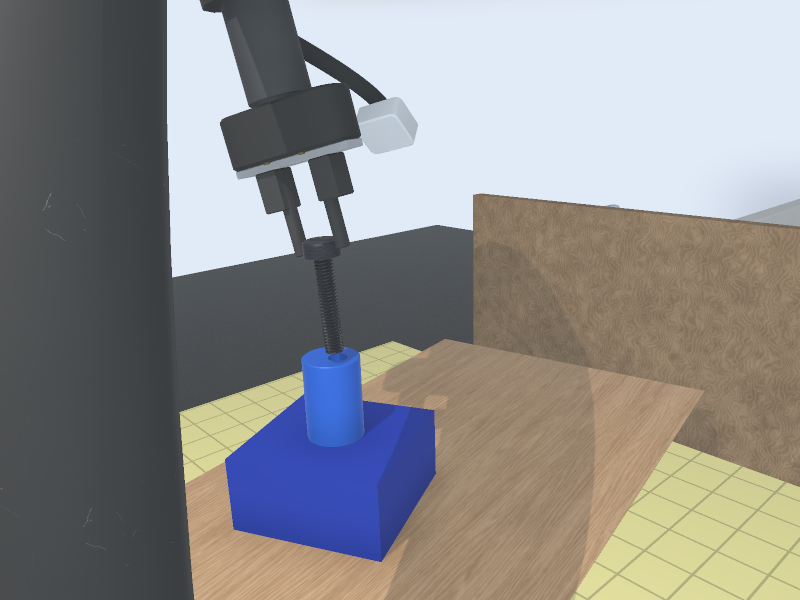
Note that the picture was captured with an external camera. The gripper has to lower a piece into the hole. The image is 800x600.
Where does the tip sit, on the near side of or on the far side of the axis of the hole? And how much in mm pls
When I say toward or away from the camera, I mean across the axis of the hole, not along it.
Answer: Unclear from this view: probably between 17.0 mm to the near side and 6.0 mm to the near side. I'd look again from closer, or from another side.
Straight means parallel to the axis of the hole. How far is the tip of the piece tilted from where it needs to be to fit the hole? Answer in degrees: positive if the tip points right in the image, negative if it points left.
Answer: +3°
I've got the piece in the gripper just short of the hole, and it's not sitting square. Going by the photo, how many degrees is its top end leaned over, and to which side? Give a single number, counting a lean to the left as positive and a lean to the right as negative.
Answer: 3°
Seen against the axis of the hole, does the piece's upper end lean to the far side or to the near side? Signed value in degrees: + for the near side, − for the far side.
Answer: 1
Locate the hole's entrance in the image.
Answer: (337, 357)
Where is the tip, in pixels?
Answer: (334, 351)
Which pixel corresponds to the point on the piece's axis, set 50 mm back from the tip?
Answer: (327, 294)
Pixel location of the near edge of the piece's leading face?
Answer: (334, 354)
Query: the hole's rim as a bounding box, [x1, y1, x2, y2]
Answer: [327, 353, 347, 361]
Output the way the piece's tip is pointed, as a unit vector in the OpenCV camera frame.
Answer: [0.08, 0.94, 0.32]
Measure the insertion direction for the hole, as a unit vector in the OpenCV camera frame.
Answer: [0.03, 0.96, 0.29]
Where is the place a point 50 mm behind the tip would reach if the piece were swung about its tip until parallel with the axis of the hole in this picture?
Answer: (330, 294)
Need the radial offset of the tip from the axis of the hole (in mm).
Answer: 12.0 mm
